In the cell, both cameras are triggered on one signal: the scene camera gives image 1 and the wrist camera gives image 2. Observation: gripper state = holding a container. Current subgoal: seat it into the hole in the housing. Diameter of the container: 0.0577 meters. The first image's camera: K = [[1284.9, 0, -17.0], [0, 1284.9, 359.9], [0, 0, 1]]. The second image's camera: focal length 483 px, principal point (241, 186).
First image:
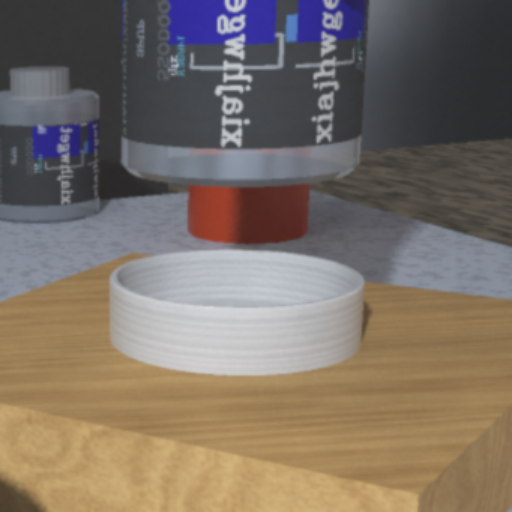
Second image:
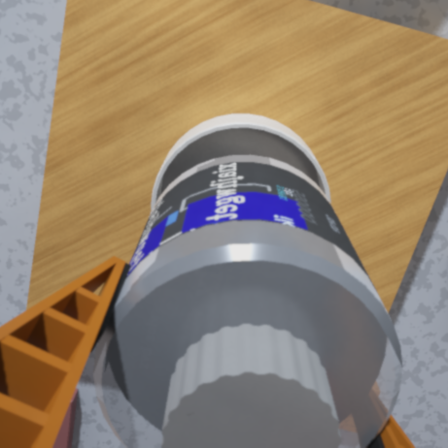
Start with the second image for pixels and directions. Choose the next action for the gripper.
It's lined up and straight, so slide it straight in.
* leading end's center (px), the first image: (238, 169)
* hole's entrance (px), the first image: (235, 275)
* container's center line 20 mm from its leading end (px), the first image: (240, 87)
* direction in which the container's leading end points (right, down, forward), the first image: [0.03, 0.96, 0.29]
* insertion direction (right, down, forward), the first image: [0.03, 0.95, 0.30]
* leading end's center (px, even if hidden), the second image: (242, 245)
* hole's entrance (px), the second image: (241, 211)
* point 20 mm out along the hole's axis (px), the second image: (242, 235)
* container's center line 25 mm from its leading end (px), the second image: (244, 290)
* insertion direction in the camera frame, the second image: [-0.02, -0.33, 0.94]
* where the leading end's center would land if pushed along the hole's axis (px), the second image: (241, 211)
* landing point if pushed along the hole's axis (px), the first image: (235, 275)
